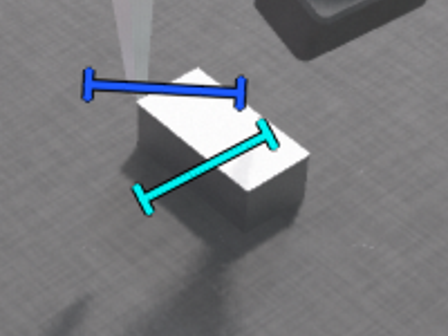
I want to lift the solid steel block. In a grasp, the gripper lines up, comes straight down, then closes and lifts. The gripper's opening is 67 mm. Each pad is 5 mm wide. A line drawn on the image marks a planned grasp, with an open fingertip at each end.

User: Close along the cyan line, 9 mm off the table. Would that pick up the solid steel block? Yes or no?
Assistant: Yes
